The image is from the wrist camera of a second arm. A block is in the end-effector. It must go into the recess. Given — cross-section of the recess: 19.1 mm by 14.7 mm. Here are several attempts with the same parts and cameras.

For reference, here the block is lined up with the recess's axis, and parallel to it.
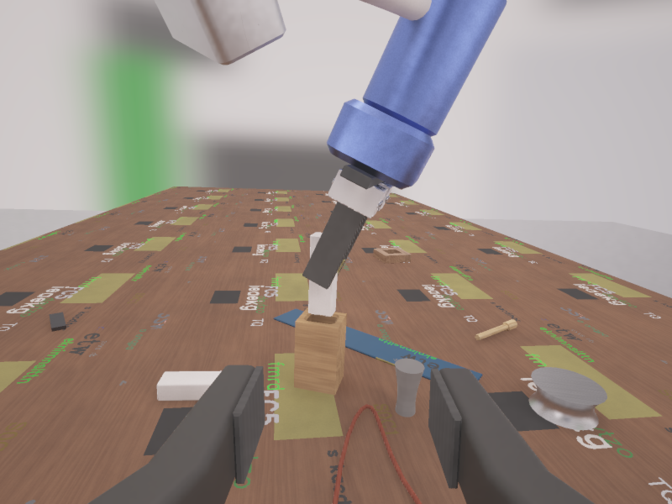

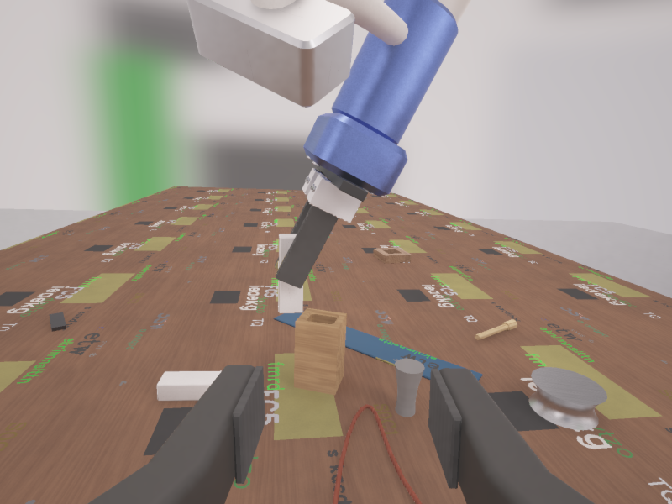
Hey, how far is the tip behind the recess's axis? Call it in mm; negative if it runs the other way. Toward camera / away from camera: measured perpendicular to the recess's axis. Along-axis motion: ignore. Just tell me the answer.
12

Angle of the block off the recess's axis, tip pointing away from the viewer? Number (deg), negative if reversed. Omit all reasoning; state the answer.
0

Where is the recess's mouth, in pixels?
(321, 317)

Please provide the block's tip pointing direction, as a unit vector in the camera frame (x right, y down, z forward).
[-0.04, 0.97, 0.25]

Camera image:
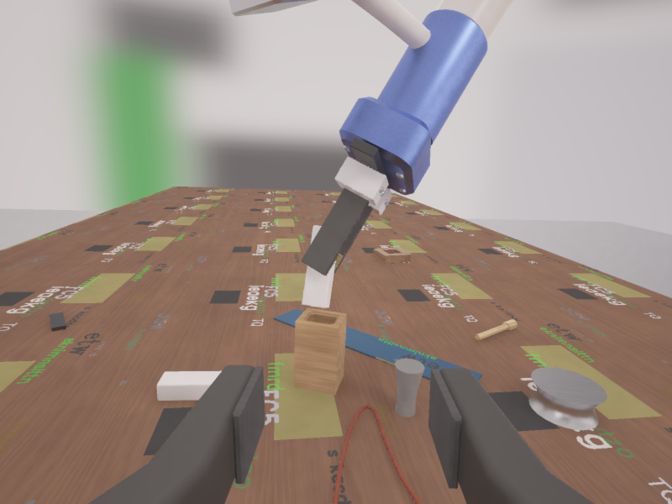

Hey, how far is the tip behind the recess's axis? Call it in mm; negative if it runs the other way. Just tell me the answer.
-2

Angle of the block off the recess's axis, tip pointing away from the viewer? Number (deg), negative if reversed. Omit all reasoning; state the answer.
-19

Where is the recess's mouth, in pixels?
(321, 317)

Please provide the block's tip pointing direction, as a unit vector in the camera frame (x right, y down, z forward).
[-0.14, 0.99, -0.10]
